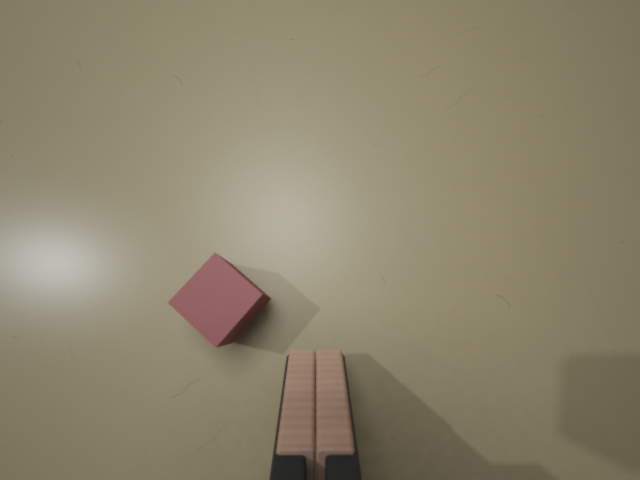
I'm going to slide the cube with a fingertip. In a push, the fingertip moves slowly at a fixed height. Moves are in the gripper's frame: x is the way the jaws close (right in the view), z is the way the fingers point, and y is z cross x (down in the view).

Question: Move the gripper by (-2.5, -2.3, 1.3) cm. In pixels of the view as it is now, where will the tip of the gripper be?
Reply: (246, 299)

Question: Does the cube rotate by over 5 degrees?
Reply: Yes.
